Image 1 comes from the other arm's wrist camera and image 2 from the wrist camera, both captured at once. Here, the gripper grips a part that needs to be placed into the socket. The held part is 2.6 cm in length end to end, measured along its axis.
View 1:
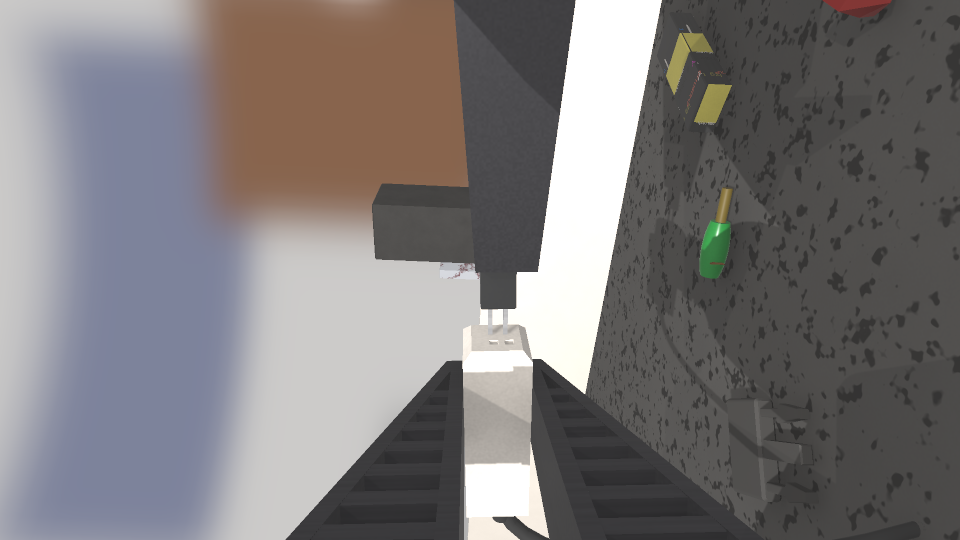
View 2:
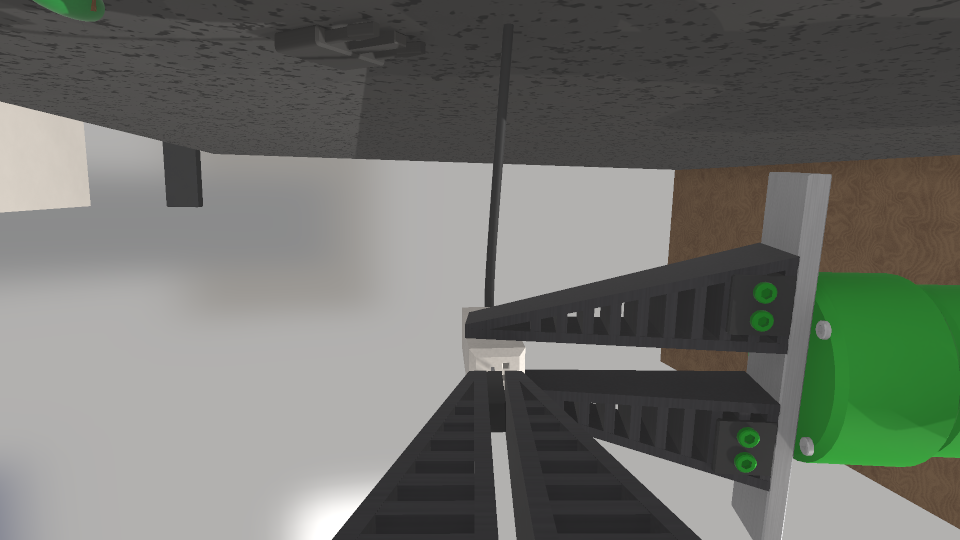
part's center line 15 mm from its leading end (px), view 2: (494,397)
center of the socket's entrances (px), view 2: (505,371)
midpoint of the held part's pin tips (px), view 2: (492,374)
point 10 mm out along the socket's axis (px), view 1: (501,302)
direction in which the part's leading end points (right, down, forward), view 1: [0.01, 0.95, 0.31]
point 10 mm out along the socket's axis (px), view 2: (510,386)
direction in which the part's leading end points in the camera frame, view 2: [-0.01, -0.20, 0.98]
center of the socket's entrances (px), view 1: (501,342)
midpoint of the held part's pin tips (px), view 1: (497,333)
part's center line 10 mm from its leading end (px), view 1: (497,293)
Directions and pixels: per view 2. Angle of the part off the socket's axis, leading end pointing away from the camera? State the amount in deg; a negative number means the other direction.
1
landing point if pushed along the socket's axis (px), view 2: (492,374)
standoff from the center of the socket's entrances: 0.2 mm
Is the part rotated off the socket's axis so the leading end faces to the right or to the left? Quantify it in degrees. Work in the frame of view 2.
4 deg right
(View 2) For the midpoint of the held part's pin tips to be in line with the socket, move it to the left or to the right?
right
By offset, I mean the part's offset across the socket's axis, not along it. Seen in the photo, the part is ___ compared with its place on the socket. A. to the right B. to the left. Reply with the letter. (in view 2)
B
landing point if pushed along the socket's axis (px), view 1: (497,334)
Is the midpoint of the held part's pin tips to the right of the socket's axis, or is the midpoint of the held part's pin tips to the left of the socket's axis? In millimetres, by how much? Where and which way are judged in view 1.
0.9 mm left
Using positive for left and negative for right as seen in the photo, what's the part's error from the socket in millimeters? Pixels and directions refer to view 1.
+0.9 mm
